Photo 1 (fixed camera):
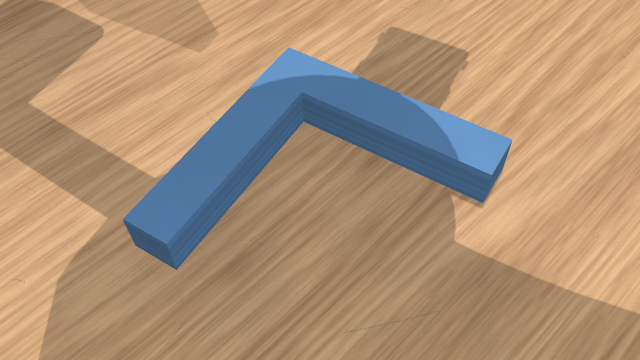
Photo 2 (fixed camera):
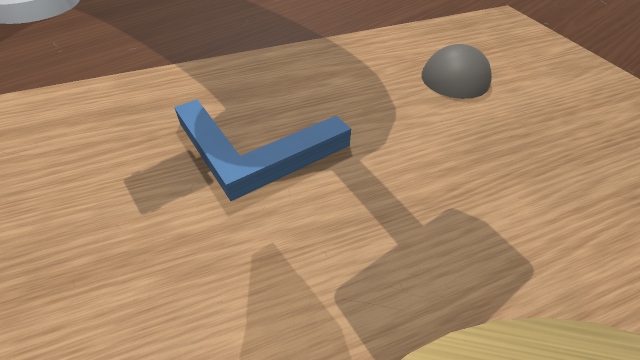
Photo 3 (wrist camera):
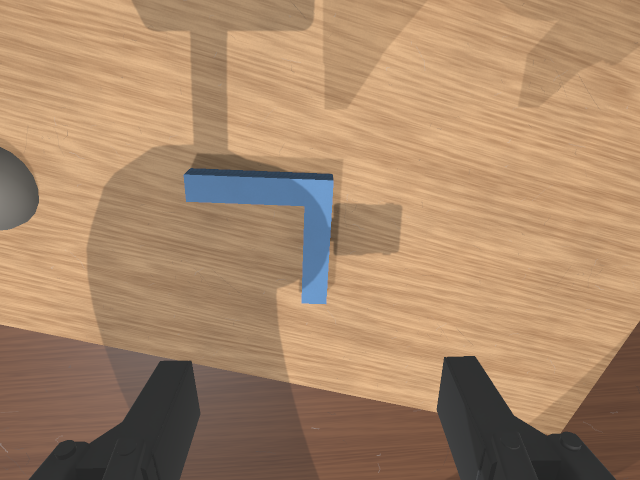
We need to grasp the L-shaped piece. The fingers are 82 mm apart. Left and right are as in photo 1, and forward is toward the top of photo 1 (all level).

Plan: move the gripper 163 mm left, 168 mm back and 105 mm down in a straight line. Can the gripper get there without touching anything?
Yes
